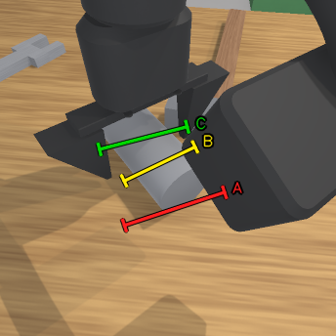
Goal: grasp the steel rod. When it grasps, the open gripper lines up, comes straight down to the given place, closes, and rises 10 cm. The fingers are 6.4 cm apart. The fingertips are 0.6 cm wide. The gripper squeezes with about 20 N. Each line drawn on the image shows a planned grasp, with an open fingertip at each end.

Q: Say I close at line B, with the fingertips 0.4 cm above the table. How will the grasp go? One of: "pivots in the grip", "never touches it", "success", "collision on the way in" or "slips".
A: success
